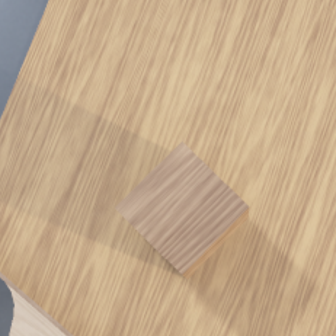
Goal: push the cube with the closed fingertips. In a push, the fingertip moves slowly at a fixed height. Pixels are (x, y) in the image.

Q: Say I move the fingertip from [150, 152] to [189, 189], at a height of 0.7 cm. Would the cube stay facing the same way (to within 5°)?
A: No.
